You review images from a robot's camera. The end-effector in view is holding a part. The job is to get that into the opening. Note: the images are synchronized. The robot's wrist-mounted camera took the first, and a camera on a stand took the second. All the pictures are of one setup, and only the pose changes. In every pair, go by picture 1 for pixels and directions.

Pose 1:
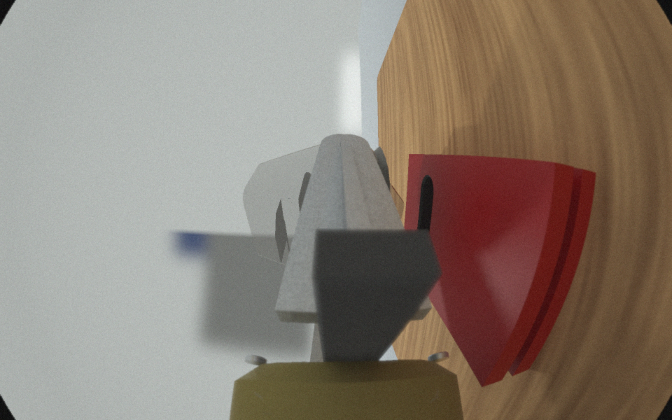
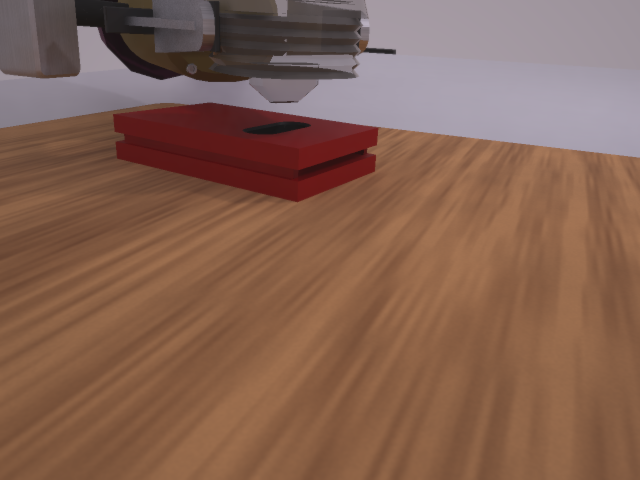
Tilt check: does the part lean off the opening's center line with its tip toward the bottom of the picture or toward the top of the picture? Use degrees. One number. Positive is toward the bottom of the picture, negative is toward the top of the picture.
1

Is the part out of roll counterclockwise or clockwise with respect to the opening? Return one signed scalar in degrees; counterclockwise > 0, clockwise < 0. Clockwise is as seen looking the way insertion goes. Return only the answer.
-25

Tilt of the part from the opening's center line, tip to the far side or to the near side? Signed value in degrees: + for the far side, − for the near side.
-1

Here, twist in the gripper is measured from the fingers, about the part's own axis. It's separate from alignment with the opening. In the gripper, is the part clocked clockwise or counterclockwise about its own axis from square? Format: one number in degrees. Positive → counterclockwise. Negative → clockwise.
4

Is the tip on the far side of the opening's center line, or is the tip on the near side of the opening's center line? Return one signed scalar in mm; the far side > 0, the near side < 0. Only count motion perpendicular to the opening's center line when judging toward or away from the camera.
2.6

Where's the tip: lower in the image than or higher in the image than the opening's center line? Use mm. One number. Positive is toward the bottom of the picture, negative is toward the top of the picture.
-0.6

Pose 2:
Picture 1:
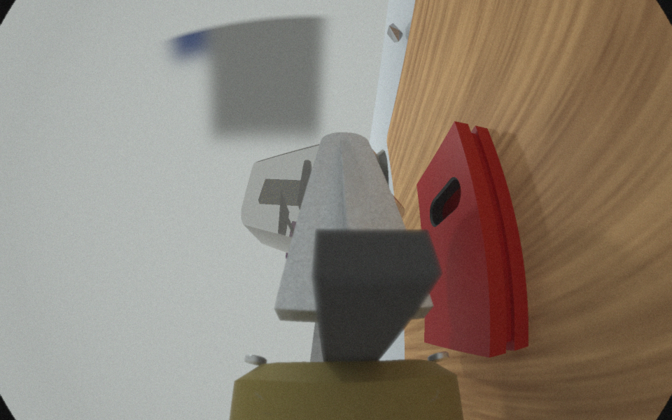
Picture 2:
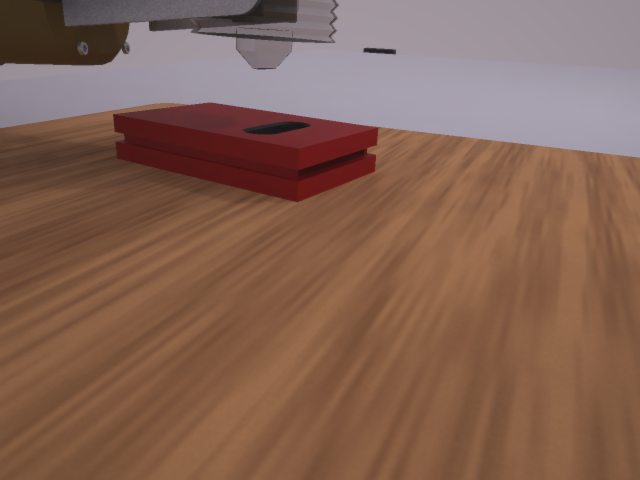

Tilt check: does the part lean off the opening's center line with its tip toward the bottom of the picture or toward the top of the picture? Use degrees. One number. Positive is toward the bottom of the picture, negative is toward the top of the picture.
1

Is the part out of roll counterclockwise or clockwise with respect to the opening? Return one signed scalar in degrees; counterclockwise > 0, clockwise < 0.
0

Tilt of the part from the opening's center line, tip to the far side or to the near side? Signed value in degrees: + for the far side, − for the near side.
-1

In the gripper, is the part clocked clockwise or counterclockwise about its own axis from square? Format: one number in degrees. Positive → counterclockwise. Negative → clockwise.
-24

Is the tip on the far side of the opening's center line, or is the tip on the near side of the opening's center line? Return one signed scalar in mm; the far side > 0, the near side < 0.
-2.9

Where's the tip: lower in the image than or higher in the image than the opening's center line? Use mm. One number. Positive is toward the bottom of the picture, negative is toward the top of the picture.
6.7

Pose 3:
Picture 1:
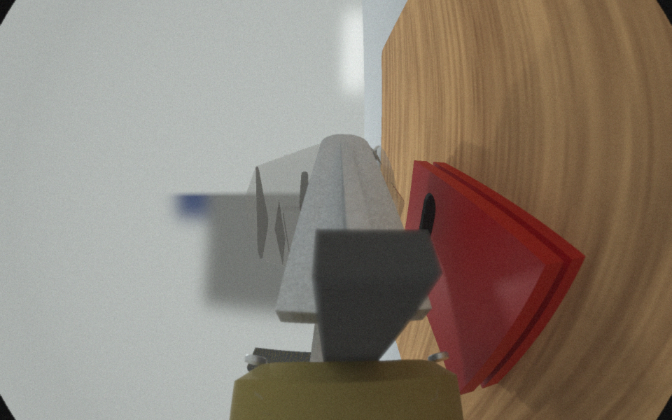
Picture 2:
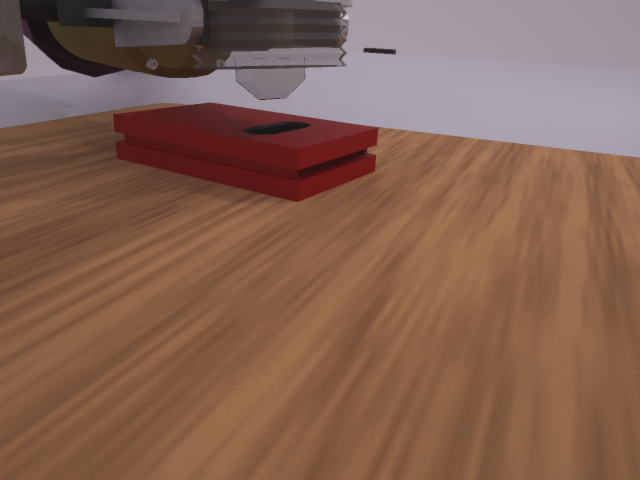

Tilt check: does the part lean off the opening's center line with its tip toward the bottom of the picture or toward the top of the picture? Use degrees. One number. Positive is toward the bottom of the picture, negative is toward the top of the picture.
-2

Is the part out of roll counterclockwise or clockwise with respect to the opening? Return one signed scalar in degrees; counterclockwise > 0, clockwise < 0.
-18

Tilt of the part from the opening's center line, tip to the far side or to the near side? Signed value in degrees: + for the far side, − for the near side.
4

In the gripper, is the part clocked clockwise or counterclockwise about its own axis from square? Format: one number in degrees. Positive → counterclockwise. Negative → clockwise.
0

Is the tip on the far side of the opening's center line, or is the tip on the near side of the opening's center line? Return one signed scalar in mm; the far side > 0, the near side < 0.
-0.6

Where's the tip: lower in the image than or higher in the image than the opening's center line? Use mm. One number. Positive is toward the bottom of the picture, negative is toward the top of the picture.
-8.9

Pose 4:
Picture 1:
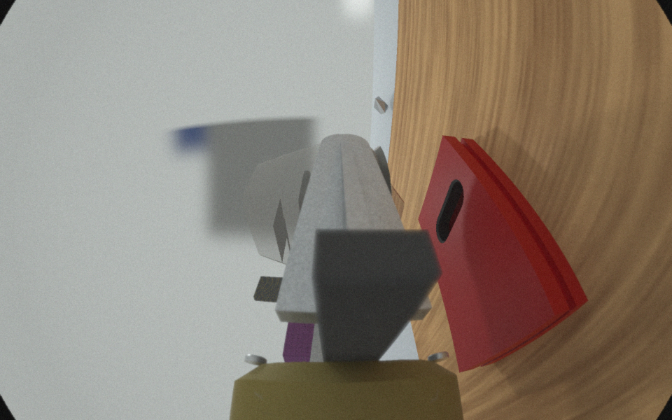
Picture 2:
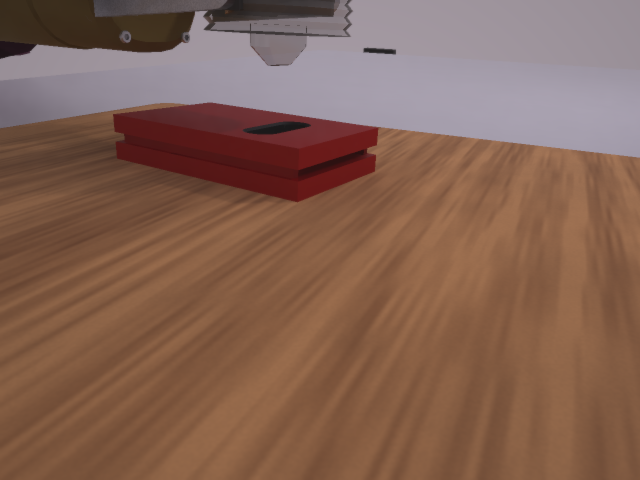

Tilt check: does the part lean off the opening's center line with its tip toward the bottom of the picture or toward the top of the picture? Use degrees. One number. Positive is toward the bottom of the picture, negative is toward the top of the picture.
0

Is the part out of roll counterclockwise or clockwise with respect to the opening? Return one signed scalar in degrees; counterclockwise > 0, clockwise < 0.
0

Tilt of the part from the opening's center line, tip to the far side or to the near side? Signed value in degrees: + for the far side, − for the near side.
0

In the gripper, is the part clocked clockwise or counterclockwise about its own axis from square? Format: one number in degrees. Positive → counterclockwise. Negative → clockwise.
0

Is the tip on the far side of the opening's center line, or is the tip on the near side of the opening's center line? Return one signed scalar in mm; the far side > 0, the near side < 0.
0.0

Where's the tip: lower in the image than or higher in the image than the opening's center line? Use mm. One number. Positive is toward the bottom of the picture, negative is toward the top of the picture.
0.0

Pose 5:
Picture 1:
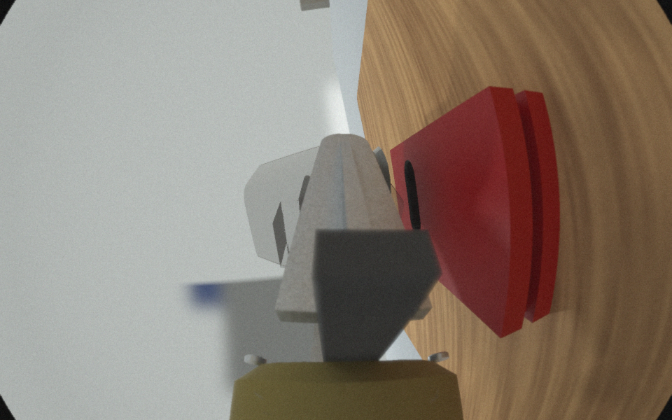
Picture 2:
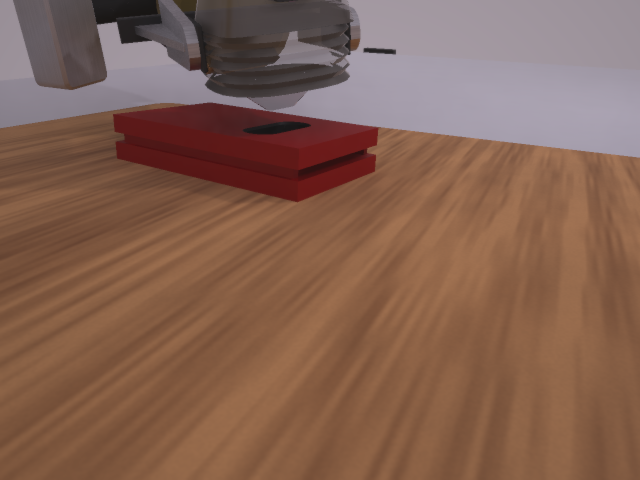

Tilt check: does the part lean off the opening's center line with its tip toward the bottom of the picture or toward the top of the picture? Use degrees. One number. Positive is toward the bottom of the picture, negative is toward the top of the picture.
10

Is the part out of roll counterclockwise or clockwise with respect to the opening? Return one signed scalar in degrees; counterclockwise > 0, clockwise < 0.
-28

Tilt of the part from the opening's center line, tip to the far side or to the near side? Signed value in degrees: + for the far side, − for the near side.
1

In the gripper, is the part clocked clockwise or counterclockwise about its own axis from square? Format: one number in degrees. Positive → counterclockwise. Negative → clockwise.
9

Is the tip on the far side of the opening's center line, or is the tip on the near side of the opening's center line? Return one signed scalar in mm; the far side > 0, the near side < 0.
-2.4

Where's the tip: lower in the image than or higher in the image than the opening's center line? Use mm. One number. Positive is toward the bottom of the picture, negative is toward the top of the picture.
5.9
